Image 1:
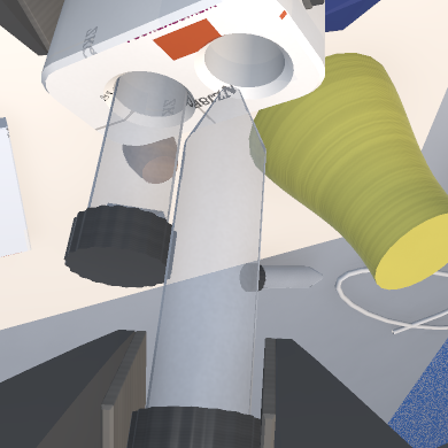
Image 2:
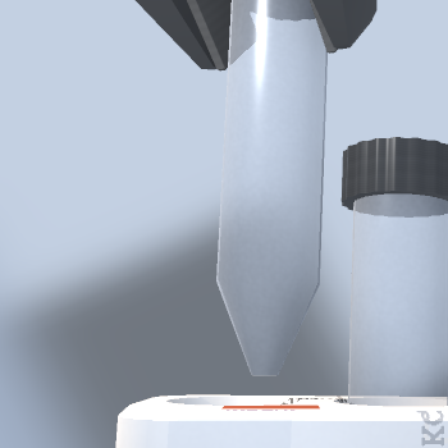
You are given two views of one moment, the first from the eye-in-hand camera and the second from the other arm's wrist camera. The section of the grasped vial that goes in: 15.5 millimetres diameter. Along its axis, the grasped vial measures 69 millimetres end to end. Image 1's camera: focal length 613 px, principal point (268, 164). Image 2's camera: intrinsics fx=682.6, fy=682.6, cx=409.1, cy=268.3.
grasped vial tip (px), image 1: (231, 92)
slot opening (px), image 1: (243, 68)
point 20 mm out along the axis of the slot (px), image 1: (236, 152)
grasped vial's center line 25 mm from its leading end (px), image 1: (219, 202)
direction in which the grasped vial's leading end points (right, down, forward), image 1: [0.05, -0.85, 0.53]
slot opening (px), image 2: (238, 400)
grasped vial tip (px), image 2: (264, 375)
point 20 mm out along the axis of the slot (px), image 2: (244, 265)
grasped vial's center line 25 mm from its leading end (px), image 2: (271, 211)
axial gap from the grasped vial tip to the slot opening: 0.37 cm
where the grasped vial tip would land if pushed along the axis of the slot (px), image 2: (263, 400)
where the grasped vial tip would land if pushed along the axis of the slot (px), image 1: (232, 78)

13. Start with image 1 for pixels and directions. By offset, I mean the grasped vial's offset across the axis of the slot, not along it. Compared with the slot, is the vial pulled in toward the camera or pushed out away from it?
Pushed out

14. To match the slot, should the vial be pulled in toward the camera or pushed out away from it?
Pulled in
